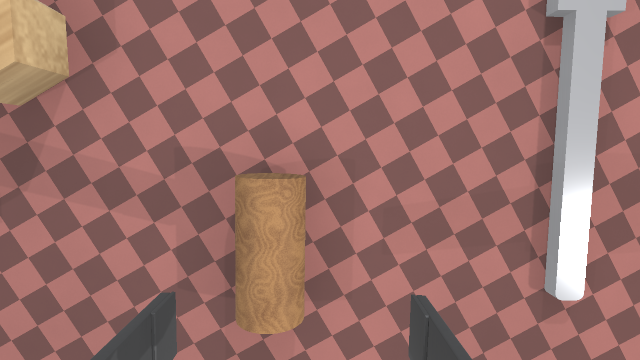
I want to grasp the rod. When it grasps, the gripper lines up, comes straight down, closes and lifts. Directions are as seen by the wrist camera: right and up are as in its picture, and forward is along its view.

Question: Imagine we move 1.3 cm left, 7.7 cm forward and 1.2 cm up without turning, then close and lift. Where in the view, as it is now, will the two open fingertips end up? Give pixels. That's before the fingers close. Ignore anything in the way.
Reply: [208, 246] and [351, 248]

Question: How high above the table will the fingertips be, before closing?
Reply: 0.6 cm

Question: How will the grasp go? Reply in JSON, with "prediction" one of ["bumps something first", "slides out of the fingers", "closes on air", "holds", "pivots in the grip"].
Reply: {"prediction": "holds"}
